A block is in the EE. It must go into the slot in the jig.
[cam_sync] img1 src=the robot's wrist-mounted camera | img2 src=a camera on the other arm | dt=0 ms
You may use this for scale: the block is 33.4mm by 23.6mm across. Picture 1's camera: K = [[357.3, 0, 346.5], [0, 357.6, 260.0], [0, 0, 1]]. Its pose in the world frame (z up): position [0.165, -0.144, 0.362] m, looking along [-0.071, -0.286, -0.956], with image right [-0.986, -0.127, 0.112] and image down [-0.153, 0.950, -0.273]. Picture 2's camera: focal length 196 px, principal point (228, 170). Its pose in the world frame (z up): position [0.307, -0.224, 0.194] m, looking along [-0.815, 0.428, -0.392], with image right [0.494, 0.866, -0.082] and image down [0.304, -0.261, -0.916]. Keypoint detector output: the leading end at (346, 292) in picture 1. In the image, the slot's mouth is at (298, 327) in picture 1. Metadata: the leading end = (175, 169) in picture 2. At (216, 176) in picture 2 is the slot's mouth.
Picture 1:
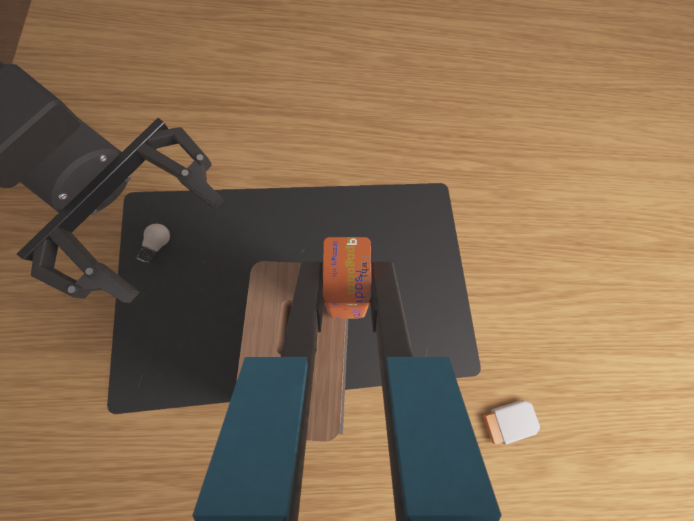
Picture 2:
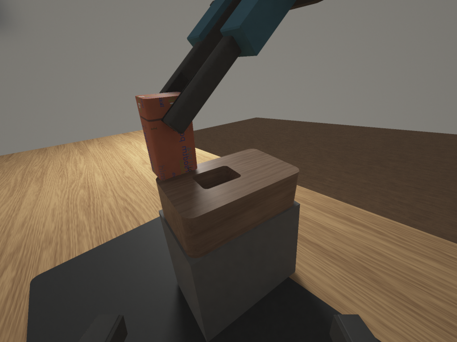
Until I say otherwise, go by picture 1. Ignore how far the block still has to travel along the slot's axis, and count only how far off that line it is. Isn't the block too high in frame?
Yes
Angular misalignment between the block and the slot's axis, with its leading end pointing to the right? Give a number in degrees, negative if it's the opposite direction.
0
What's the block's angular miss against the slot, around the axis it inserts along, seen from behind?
3 degrees counterclockwise
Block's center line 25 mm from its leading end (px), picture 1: (346, 284)
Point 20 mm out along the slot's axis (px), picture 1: (293, 323)
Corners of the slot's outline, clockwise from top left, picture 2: (190, 176), (225, 165), (242, 176), (205, 190)
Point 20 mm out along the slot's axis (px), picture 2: (215, 153)
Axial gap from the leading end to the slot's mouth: 1.0 mm
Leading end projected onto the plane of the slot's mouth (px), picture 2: (175, 170)
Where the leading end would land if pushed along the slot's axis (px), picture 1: (346, 293)
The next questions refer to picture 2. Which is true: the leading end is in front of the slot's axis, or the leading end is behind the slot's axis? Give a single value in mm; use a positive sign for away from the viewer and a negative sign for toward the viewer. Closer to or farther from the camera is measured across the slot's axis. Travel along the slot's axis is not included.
18.4
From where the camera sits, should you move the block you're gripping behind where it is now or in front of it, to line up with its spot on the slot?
In front
